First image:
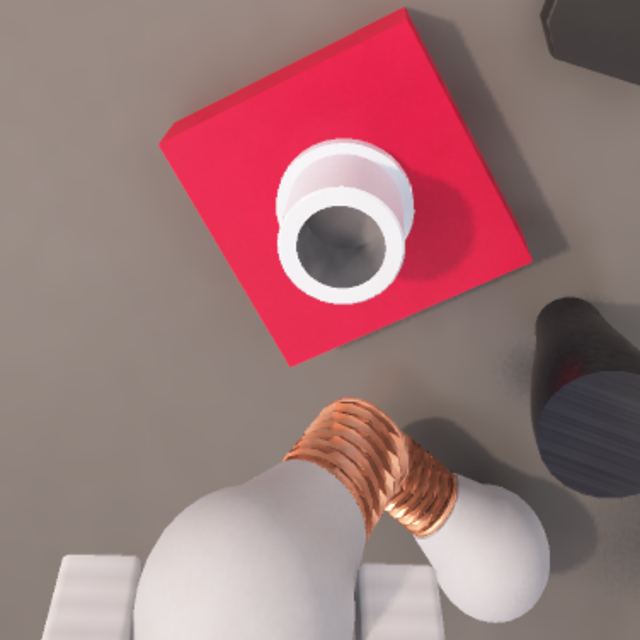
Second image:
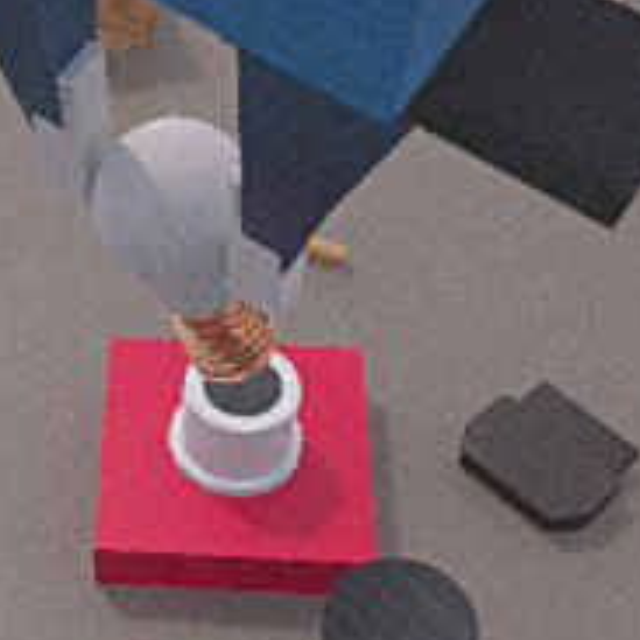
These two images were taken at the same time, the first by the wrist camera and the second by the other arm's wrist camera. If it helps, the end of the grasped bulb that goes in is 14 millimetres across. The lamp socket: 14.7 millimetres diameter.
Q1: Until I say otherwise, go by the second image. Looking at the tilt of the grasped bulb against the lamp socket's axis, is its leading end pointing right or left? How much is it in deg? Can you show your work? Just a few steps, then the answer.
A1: Leading end at (236, 355)
30 mm back along its center line: (172, 197)
If it were straight, that would be at (255, 213)
The difference has a component of 85.3 px left
At about 7.15 px/mm, that's 85.3 / 7.15 = 11.9 mm
Its back end leans asin(11.9 / 30) = 23° that way, so its leading end points right
So: Right, 23°

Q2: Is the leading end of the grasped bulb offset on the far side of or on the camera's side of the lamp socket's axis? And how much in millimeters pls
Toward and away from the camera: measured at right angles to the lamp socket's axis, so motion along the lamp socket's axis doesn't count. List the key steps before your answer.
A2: The second image: leading end at (236, 355), lamp socket at (242, 385)
The first image: leading end at (365, 441), lamp socket at (340, 247)
Let g be the gap along the axis, d the offset away from the second image's camera, and s the offset to the right in the second image
s ≈ -1.6 mm
In the second image it looks 4.5 mm out along the axis: 0.64 g + 0.77 d = 4.5
In the first image it looks 25.1 mm out along the axis: 0.46 g - 0.79 d - 0.41 s = 25.1
Solving: g = 26.0 mm, d = -15.8 mm
So: Camera's side, 15.8 mm

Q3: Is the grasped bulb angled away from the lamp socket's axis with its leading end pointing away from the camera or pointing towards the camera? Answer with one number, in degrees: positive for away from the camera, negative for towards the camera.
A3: -9
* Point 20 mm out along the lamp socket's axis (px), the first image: (334, 314)
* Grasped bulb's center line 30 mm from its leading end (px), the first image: (240, 616)
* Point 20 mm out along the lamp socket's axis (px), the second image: (253, 309)
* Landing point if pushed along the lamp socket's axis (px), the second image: (224, 454)
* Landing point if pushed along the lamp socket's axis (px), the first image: (367, 332)

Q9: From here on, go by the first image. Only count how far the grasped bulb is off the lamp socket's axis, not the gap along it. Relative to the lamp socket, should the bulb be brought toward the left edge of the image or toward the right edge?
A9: It should be brought toward the left edge.

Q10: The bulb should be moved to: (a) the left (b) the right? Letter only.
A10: a
